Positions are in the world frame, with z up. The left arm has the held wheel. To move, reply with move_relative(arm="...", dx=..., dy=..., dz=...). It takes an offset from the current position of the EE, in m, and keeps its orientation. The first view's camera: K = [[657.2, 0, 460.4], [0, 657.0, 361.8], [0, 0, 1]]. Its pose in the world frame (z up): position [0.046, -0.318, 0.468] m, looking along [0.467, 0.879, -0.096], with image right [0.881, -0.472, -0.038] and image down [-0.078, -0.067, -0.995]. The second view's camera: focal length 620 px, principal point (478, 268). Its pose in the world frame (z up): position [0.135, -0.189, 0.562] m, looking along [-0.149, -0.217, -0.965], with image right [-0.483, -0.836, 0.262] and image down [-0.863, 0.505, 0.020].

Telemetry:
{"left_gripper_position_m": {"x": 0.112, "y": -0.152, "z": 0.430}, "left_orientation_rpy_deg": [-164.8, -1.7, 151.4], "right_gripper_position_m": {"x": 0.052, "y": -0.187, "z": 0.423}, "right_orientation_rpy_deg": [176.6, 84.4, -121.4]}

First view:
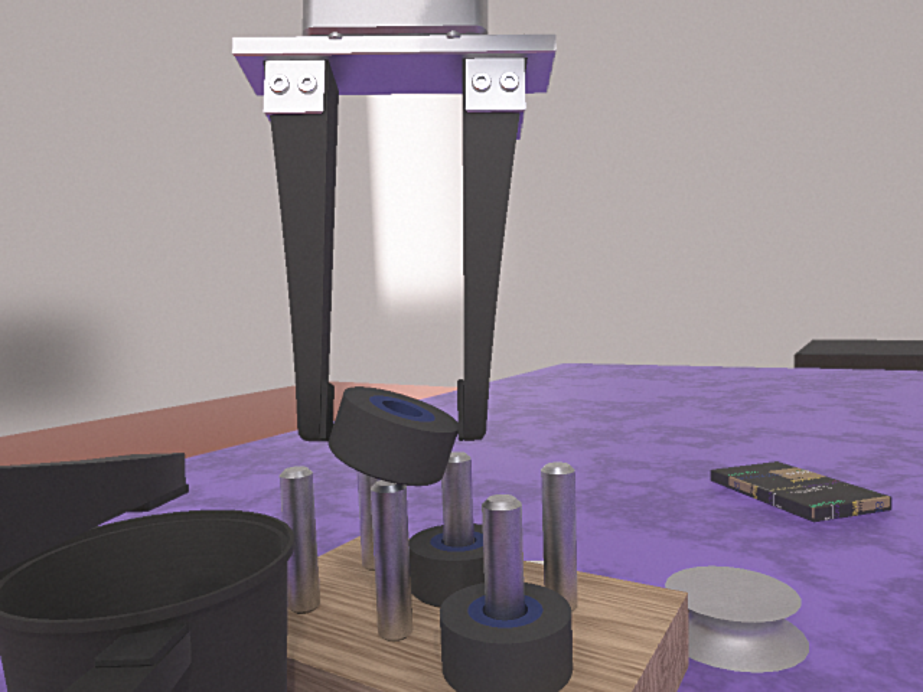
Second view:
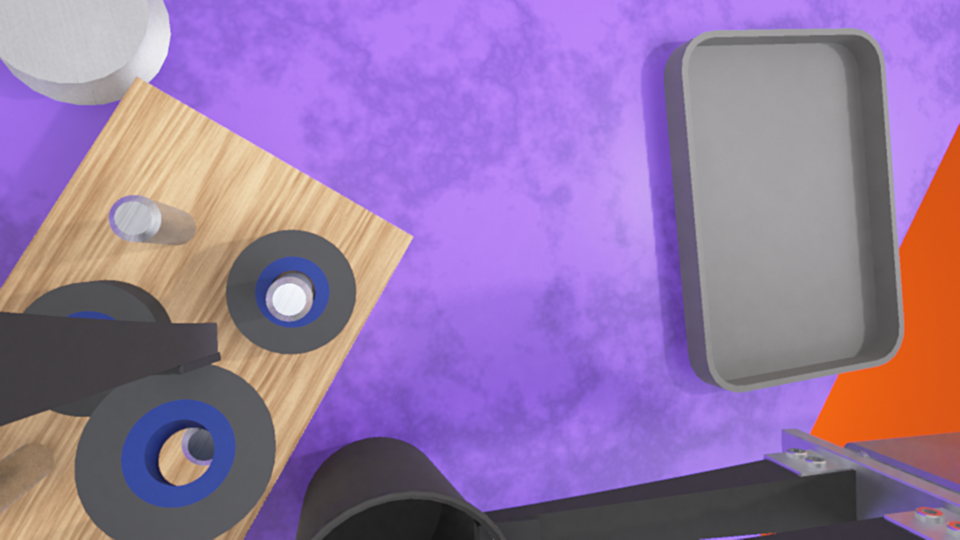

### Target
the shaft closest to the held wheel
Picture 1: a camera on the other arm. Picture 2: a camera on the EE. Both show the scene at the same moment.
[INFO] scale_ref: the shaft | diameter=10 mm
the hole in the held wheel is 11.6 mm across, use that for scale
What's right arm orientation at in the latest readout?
[176.6, 84.4, -121.4]

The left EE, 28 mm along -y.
move_relative(arm="left", dx=0.000, dy=-0.028, dz=0.000)
